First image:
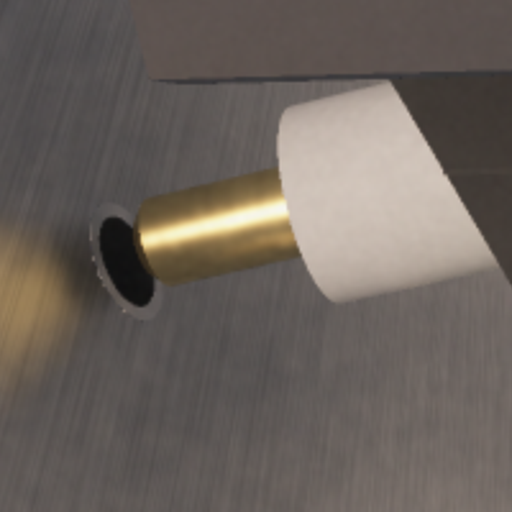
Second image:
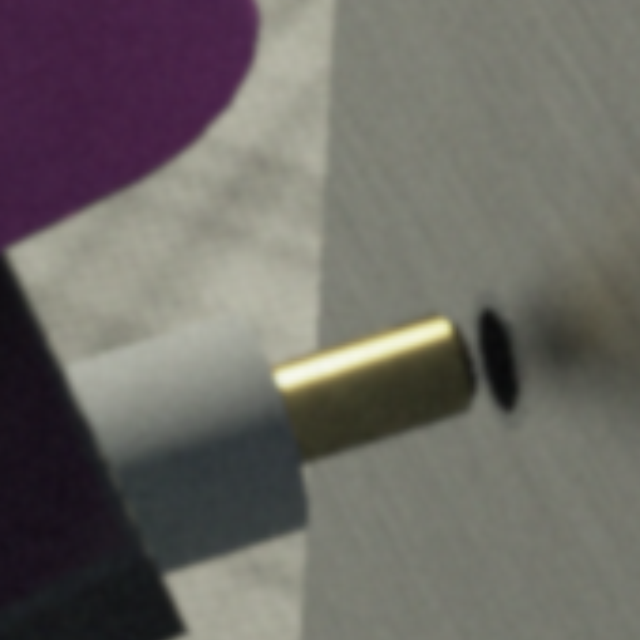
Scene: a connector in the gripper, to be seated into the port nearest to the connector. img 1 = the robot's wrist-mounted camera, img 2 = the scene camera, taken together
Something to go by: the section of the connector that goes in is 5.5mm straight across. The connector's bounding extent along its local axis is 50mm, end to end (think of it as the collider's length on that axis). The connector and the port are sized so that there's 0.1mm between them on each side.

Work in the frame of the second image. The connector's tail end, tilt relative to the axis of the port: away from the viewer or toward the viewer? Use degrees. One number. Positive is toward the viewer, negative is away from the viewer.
-5
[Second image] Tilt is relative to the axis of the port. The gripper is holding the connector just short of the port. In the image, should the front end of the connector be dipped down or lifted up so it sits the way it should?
down
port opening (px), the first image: [126, 261]
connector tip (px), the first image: [148, 245]
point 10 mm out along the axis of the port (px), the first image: [269, 212]
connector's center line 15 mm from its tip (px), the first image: [381, 190]
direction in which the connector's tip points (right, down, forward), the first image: [-0.96, 0.19, 0.19]
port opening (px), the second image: [498, 360]
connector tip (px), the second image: [464, 358]
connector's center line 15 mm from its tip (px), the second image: [195, 444]
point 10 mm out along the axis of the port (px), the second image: [319, 398]
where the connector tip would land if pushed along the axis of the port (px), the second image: [499, 351]
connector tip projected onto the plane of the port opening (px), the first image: [120, 254]
